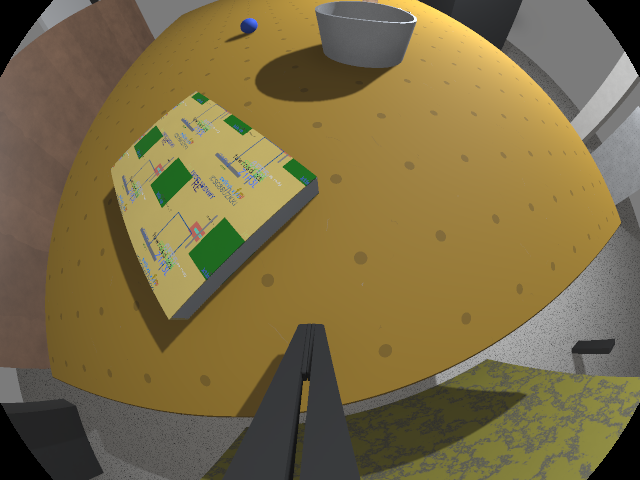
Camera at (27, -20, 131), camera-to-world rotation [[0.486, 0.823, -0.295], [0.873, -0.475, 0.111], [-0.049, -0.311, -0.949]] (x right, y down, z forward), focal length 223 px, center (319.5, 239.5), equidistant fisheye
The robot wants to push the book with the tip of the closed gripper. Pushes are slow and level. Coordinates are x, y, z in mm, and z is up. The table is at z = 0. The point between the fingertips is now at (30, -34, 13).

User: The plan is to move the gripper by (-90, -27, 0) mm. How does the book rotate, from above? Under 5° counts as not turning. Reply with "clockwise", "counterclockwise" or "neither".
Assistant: neither
